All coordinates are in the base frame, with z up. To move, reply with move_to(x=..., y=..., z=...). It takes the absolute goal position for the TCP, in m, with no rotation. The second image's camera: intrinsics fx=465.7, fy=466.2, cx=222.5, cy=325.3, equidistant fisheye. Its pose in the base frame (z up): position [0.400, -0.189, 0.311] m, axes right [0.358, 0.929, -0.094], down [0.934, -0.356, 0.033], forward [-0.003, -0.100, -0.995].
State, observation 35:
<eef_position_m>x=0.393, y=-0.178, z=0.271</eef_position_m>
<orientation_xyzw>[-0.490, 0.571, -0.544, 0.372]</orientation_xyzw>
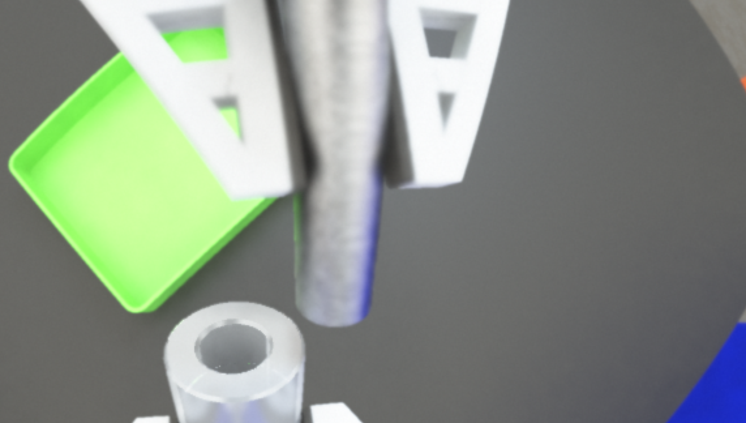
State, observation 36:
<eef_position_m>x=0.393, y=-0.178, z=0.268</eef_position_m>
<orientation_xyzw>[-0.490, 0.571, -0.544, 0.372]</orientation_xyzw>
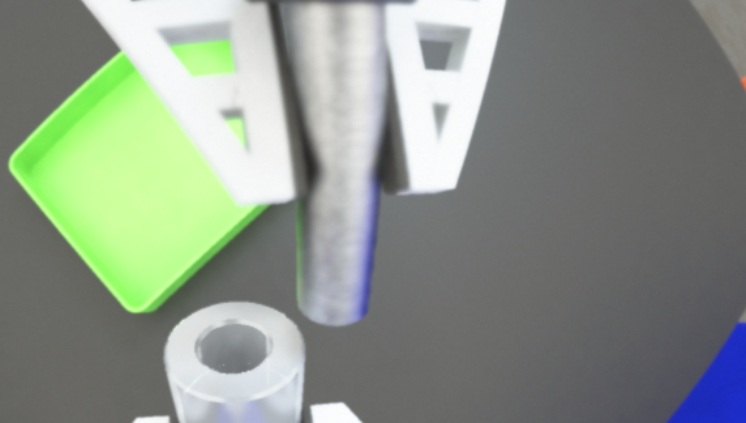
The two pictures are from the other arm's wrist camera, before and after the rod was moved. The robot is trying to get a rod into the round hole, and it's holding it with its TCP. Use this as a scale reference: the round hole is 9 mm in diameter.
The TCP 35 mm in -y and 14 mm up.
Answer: move_to(x=0.393, y=-0.213, z=0.282)
